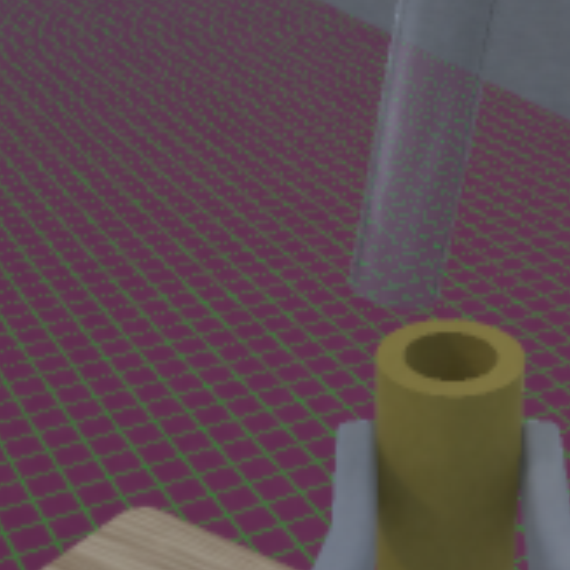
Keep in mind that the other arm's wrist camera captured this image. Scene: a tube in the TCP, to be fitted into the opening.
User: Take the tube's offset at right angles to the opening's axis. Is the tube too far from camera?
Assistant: No

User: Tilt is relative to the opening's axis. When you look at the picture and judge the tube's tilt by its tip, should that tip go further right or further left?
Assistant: The tip should go further right.
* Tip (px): (394,288)
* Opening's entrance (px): (450,355)
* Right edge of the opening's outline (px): (498,356)
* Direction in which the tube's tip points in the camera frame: [-0.17, 0.92, 0.36]
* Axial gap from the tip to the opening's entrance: 12 mm
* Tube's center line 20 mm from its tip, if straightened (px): (394,117)
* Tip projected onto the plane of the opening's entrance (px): (393,381)
